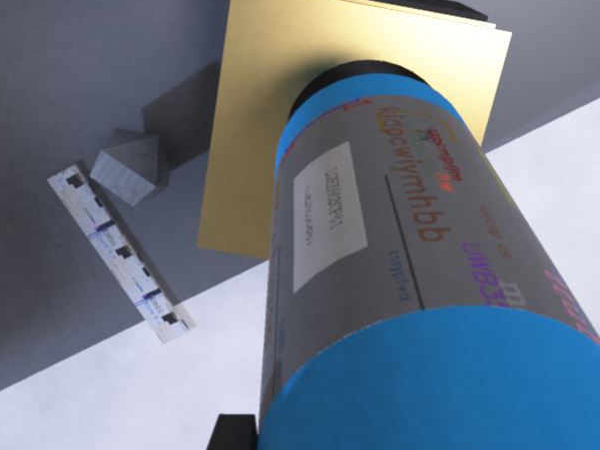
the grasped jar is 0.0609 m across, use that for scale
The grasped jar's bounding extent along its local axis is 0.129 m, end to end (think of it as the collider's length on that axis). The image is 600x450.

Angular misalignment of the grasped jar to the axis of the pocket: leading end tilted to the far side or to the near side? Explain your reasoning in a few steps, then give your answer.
Leading end at (373, 161)
50 mm back along its center line: (400, 269)
If it were straight, that would be at (386, 242)
The difference has a component of 29.3 px to the far side
At about 3.87 px/mm, that's 29.3 / 3.87 = 7.6 mm
Its rear end leans asin(7.6 / 50) = 9° that way, so its leading end points to the near side
Final answer: near side
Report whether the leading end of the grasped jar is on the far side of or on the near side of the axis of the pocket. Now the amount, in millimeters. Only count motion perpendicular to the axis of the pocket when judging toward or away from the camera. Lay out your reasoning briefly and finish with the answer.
Leading end at (373, 161), pocket at (367, 141)
Gap along the axis ≈ 33.9 mm
Pushed straight in, it lands at (367, 128)
Its miss has a component of 13.2 px to the near side
Scale that way ≈ 2.54 px/mm
Offset = 13.2 / 2.54 = 5.2 mm
Final answer: near side, 5.2 mm
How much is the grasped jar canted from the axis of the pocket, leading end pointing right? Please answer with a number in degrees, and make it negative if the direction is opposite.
-3
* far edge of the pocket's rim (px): (379, 216)
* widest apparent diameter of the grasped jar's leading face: 181 px
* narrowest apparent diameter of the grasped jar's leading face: 157 px
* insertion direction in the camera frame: [0.02, -0.26, 0.97]
